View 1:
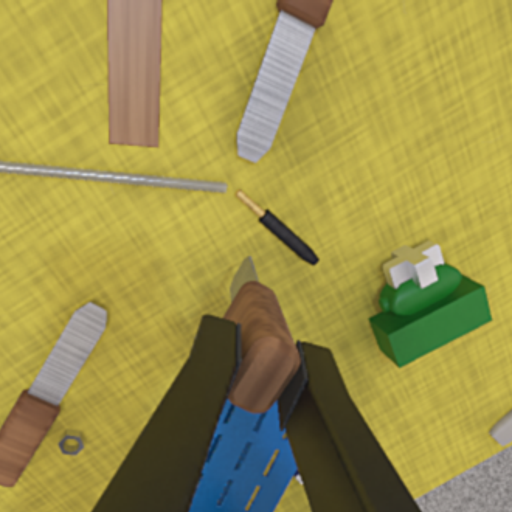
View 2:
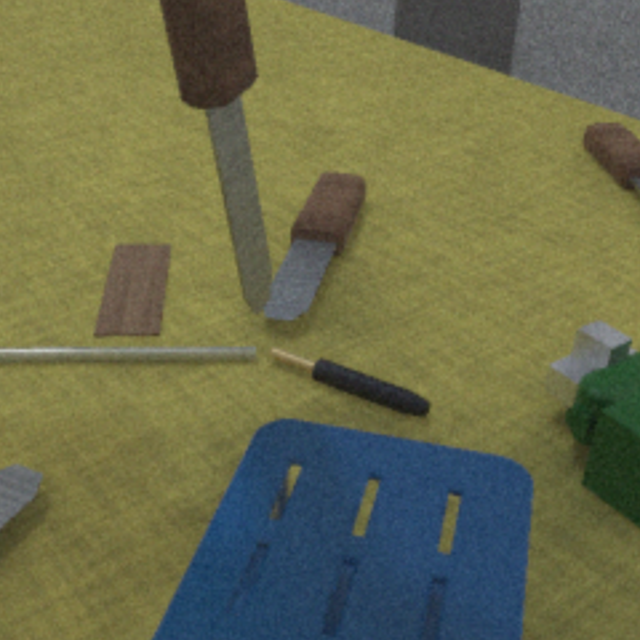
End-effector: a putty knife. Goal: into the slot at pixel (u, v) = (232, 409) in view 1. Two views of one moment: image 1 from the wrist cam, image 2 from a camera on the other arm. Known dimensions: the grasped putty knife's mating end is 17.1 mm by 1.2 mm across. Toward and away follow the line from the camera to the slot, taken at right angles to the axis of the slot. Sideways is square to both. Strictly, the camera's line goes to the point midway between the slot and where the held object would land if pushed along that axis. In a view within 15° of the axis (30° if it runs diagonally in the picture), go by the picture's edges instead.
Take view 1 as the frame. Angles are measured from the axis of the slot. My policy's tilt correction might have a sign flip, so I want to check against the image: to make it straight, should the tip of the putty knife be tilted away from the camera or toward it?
The tip should be tilted toward the camera.

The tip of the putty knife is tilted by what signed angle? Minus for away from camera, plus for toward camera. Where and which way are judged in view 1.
-5°

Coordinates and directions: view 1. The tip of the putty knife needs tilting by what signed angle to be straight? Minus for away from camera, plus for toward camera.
+5°

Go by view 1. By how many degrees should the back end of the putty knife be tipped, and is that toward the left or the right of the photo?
7°, toward the right.

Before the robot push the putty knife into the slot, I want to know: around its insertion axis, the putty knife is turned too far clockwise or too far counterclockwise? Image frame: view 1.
Too far clockwise

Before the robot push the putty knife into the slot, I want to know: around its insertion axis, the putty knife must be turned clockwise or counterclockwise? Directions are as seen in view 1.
Counterclockwise

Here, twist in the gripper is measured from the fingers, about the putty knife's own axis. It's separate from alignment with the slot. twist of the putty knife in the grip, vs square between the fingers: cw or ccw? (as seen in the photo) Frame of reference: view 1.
cw

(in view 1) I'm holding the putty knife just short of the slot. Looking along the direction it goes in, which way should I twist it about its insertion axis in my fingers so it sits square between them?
Counterclockwise

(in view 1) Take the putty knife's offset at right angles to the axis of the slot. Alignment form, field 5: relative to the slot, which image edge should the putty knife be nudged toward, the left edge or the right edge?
Left edge

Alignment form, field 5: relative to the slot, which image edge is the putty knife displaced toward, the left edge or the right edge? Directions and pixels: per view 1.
Right edge

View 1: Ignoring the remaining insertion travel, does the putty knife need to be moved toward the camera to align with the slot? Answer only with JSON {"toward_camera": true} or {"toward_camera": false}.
{"toward_camera": false}

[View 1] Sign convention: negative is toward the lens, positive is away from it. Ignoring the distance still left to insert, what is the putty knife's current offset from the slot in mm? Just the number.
-66.4

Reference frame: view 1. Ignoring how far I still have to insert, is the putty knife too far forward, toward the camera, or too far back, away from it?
It's too far forward.
